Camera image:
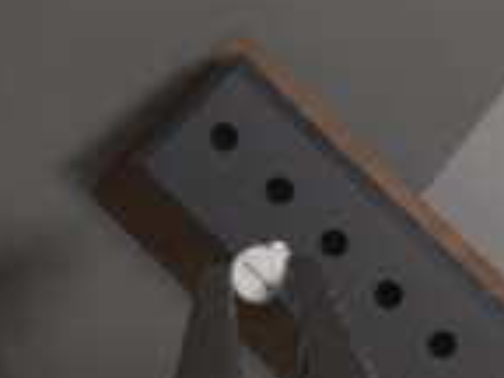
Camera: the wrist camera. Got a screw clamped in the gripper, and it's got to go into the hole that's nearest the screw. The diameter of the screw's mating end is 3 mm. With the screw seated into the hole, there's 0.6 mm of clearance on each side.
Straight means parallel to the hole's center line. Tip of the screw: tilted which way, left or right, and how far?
4.2° to the right
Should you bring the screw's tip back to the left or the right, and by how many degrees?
The left, 4.2°
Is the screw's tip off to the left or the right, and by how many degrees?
The right, 4.2°
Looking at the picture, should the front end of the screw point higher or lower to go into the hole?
higher
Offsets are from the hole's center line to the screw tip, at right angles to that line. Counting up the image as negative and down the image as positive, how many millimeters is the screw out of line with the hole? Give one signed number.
+3.3 mm
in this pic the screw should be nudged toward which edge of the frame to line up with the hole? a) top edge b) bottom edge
a
